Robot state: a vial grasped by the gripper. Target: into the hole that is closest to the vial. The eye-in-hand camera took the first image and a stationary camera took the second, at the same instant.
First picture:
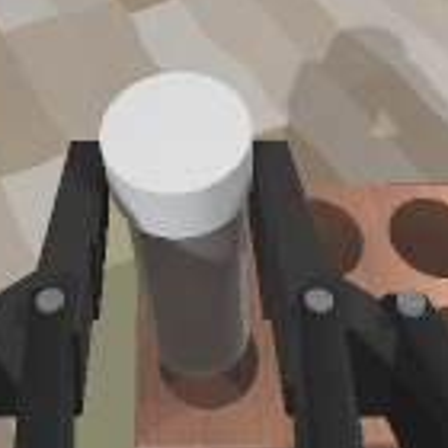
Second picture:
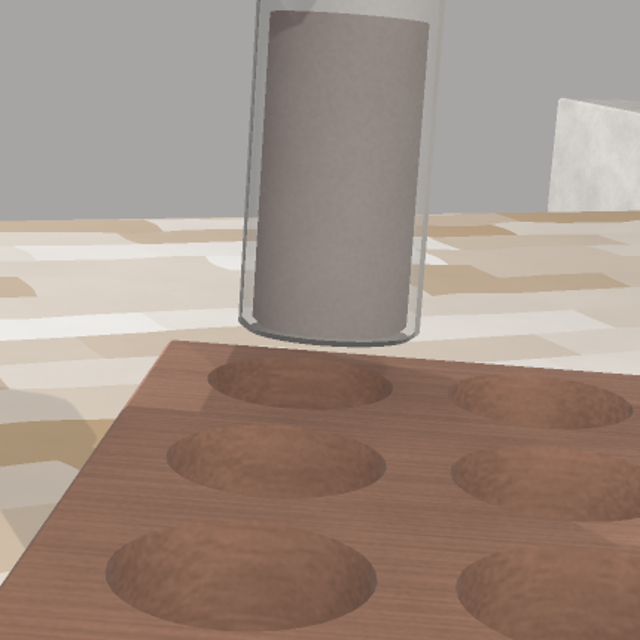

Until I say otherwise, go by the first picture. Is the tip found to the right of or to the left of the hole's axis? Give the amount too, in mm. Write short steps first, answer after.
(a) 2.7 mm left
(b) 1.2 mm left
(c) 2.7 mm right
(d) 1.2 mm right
Tip at (199, 329), hole at (207, 355)
Gap along the axis ≈ 7.1 mm
Pushed straight in, it lands at (198, 342)
Its miss has a component of 10.1 px to the left
Scale that way ≈ 3.74 px/mm
Offset = 10.1 / 3.74 = 2.7 mm
Answer: a

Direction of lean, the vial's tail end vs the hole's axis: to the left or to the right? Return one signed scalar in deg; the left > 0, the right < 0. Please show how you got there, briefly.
Tip at (199, 329)
50 mm back along its center line: (185, 217)
If it were straight, that would be at (204, 216)
The difference has a component of 18.7 px to the left
At about 4.35 px/mm, that's 18.7 / 4.35 = 4.3 mm
Its tail end leans asin(4.3 / 50) = 5° that way, so its tip points to the right
Answer: +5

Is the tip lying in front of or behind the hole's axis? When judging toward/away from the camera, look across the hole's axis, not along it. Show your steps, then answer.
The first picture: tip at (199, 329), hole at (207, 355)
The second picture: tip at (328, 332), hole at (300, 381)
Let g be the gap along the axis, d the offset away from the first picture's camera, and s the offset to the right in the first picture
s ≈ -2.7 mm
In the first picture it looks 6.1 mm out along the axis: 0.44 g + 0.9 d + 0.01 s = 6.1
In the second picture it looks 7.4 mm out along the axis: 0.96 g - 0.05 d - 0.27 s = 7.4
Solving: g = 7.1 mm, d = 3.3 mm
Answer: behind

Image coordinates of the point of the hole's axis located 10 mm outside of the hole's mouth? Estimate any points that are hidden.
(208, 336)

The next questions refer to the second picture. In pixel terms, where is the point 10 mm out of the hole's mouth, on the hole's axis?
(304, 315)

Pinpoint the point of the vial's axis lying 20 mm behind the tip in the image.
(337, 195)

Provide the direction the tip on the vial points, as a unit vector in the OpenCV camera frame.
[-0.07, 0.98, 0.17]

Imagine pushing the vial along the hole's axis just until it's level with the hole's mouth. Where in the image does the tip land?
(325, 379)

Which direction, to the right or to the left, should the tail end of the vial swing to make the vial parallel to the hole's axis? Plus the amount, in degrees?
0°
